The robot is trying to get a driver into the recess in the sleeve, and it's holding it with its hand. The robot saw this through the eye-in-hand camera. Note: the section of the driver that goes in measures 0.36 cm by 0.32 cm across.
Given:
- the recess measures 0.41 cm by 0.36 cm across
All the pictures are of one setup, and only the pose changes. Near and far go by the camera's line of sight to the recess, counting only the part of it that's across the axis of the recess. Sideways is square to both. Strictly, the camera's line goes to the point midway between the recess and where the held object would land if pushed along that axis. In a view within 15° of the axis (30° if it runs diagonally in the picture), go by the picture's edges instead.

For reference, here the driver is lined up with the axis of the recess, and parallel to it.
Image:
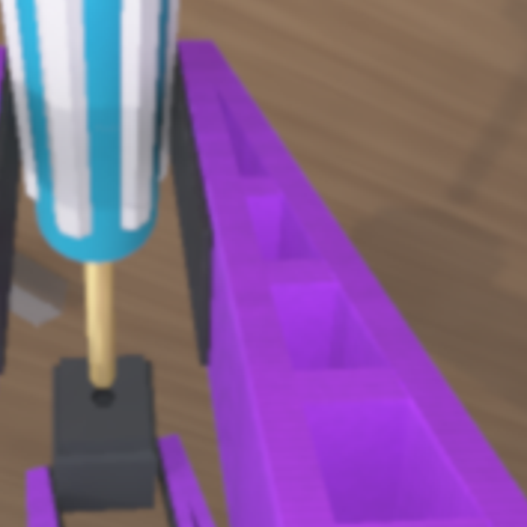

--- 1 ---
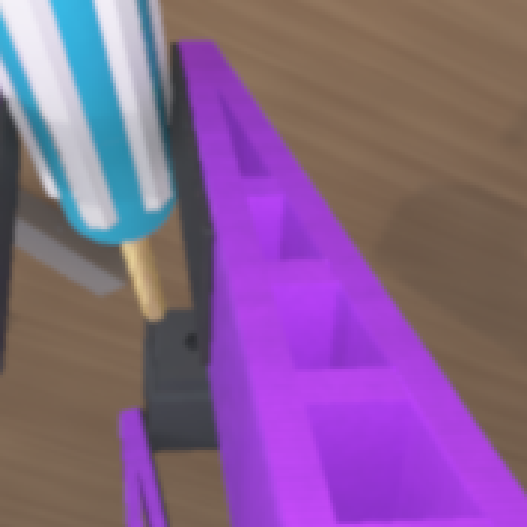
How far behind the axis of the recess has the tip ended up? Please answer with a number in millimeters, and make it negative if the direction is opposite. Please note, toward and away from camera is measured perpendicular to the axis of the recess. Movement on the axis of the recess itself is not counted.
-6.3

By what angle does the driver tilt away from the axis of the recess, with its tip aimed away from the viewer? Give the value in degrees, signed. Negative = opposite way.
+9
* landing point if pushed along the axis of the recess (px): [150, 370]
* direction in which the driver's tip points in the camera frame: [0.10, 0.50, 0.86]

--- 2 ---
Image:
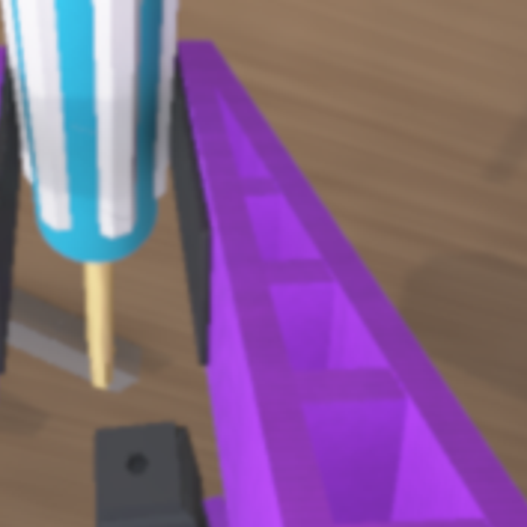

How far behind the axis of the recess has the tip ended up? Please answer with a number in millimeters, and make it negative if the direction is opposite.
+3.8

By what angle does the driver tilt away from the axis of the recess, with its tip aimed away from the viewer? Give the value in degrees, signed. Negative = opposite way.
+6
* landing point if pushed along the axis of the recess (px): [128, 443]
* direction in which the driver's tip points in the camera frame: [-0.01, 0.63, 0.78]

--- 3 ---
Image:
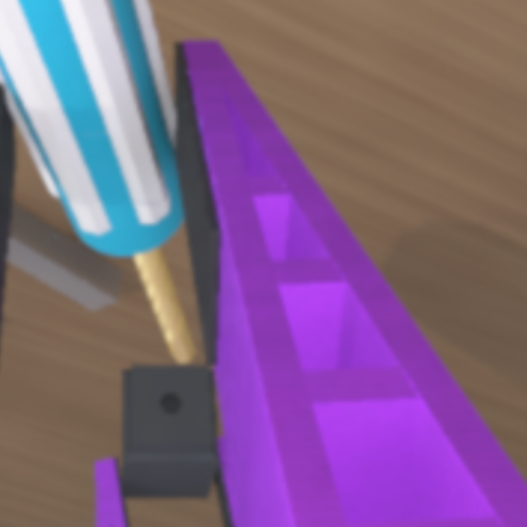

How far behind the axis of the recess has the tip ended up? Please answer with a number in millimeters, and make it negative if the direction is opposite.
-0.3

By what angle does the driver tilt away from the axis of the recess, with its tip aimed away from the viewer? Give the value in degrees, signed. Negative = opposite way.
+2
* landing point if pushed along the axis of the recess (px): [176, 405]
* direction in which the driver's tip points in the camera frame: [0.17, 0.58, 0.80]

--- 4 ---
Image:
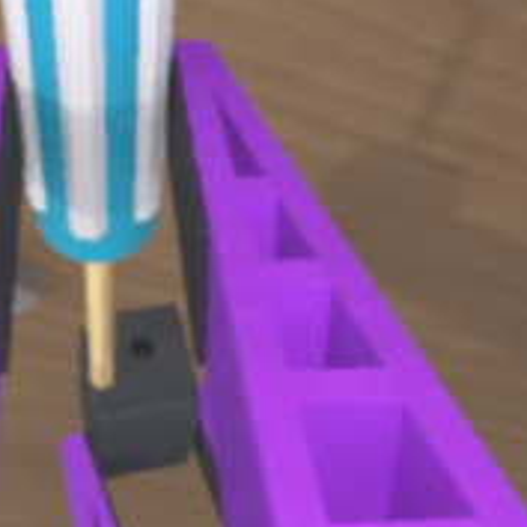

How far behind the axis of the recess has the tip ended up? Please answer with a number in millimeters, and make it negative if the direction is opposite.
-6.2

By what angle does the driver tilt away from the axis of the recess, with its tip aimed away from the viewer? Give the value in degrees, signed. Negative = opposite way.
+1
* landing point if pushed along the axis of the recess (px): [102, 382]
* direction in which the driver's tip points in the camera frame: [-0.01, 0.63, 0.78]

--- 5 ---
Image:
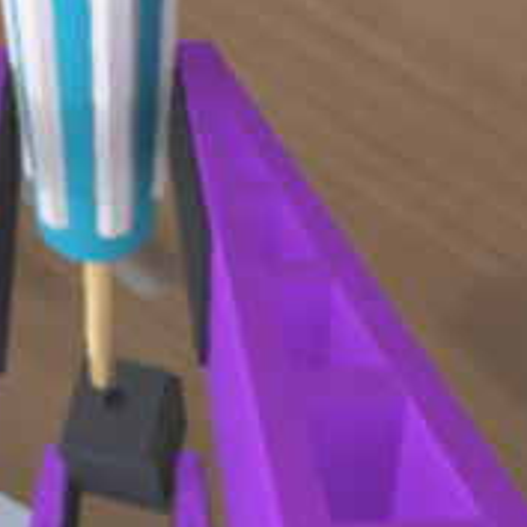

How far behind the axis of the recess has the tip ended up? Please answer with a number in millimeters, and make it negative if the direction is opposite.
+0.6

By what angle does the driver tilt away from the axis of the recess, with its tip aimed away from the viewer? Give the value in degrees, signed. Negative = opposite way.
-1
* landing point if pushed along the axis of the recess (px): [109, 399]
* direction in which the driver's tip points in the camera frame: [-0.01, 0.63, 0.78]

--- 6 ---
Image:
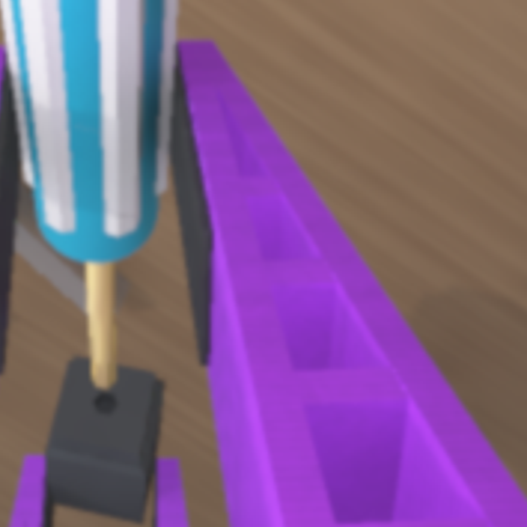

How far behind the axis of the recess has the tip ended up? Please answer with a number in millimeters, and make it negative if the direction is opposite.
-0.1

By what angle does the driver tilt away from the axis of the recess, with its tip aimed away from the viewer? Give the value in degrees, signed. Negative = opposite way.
0
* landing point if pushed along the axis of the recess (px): [105, 403]
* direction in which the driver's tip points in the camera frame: [0.00, 0.63, 0.78]
